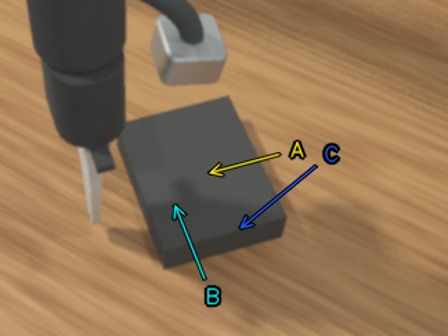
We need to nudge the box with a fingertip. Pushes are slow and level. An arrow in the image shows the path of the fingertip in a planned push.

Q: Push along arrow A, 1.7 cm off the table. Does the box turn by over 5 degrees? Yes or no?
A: No
